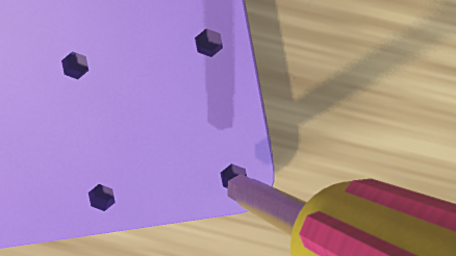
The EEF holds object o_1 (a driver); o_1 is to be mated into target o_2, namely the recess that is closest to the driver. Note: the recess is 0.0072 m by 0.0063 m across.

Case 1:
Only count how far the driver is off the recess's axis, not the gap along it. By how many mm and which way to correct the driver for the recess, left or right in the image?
1 mm left
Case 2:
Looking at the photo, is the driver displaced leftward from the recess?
No
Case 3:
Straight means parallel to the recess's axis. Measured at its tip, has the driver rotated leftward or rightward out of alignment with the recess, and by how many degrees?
Leftward, 13°
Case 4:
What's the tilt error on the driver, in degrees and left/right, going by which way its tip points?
13° left
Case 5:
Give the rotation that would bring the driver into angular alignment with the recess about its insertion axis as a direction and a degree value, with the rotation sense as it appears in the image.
anticlockwise 13 deg
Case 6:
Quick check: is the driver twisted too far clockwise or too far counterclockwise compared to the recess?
clockwise
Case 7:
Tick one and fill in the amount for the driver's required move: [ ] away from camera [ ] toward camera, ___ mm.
Away from camera, 4 mm
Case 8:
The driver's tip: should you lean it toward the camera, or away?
toward
